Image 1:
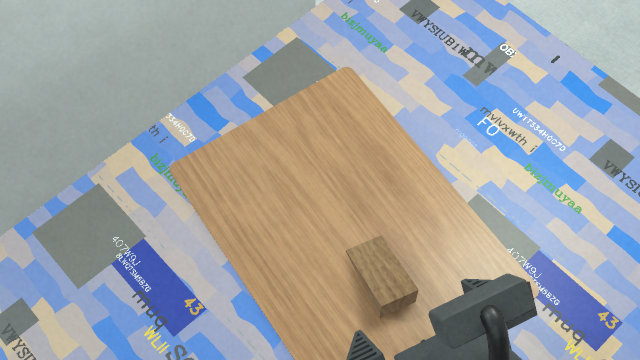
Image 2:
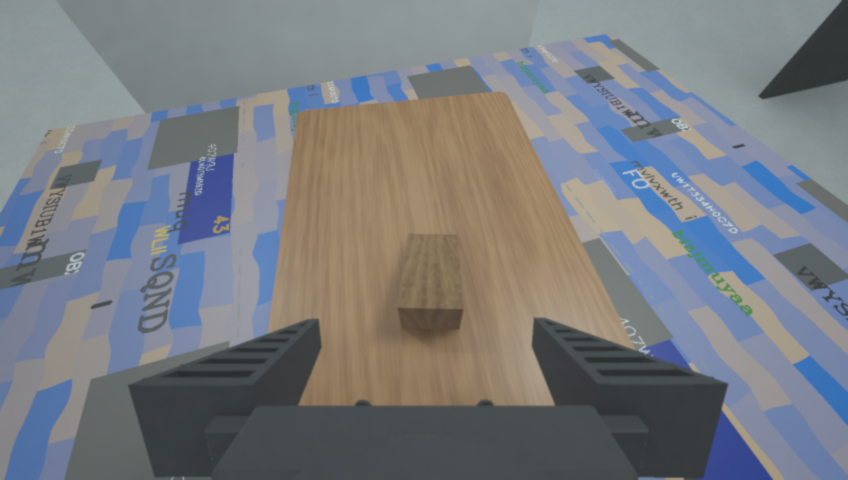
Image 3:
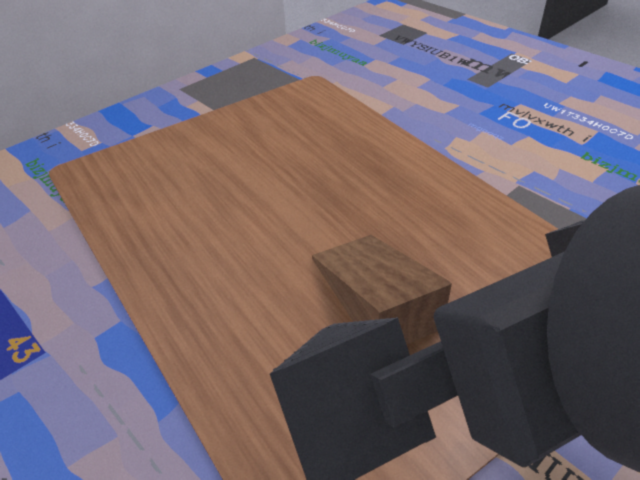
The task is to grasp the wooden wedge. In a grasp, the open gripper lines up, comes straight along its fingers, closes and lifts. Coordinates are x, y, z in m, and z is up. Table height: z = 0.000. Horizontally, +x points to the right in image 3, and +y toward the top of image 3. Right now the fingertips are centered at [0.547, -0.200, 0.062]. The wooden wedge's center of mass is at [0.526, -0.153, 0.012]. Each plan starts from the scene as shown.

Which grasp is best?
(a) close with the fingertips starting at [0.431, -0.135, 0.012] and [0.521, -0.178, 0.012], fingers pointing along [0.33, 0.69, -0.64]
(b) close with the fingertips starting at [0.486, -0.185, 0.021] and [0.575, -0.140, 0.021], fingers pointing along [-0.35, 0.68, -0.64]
(b)

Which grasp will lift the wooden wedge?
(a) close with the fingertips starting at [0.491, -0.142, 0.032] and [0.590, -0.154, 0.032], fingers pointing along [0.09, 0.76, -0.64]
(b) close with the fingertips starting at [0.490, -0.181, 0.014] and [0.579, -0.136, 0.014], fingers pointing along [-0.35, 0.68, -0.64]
(b)

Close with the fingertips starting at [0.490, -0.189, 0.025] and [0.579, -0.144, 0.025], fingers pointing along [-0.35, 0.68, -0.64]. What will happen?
It's held firmly, and lifts cleanly.
